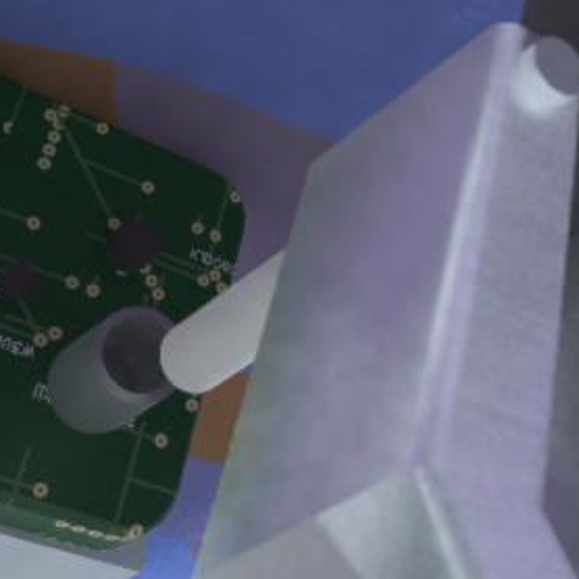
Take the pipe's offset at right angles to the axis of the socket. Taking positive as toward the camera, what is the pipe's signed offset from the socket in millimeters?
-4 mm
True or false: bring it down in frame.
False
